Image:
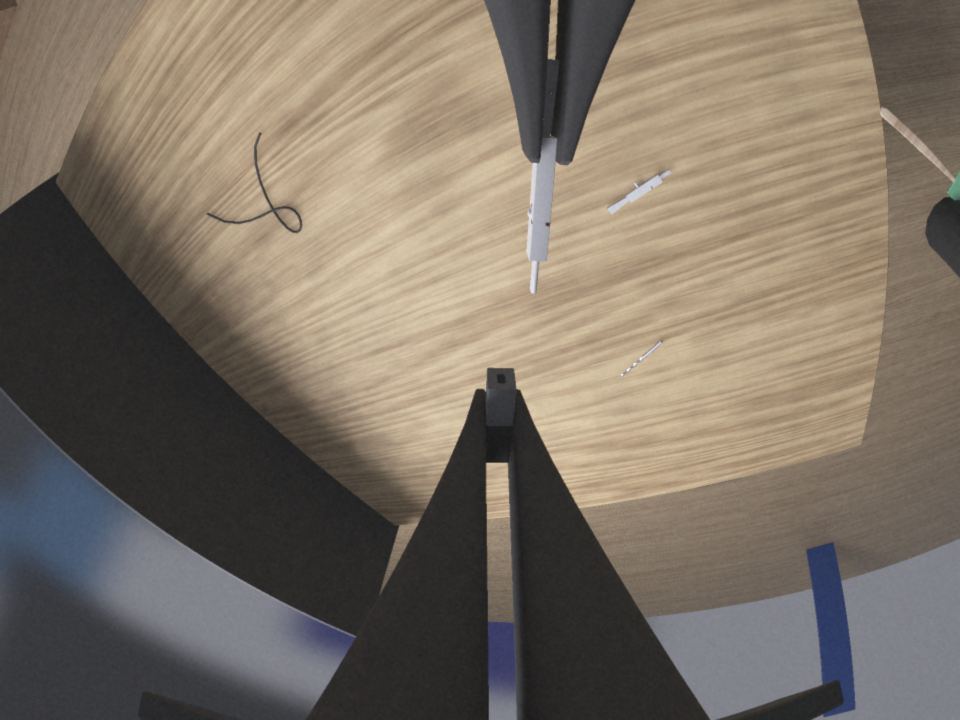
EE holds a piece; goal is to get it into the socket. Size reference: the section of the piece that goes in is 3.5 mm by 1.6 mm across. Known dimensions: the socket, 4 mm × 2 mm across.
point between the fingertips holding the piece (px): [545, 159]
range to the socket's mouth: 10.1 cm
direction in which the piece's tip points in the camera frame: [-0.03, 0.83, 0.56]
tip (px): [533, 290]
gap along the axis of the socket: 11.2 mm
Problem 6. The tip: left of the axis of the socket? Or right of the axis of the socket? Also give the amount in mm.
right, 6.0 mm
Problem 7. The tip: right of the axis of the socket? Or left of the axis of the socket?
right
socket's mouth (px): [501, 378]
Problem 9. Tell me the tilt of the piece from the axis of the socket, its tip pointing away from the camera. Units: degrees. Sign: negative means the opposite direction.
+1
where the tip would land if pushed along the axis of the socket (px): [529, 327]
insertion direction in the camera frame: [-0.04, 0.84, 0.54]
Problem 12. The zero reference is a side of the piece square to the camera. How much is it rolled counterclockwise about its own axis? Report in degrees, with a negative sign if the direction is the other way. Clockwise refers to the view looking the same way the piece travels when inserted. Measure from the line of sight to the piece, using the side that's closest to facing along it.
+8
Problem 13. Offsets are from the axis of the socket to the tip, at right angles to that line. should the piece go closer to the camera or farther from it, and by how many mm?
closer to the camera, 25.5 mm
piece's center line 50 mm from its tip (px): [548, 97]
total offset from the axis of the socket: 26.2 mm
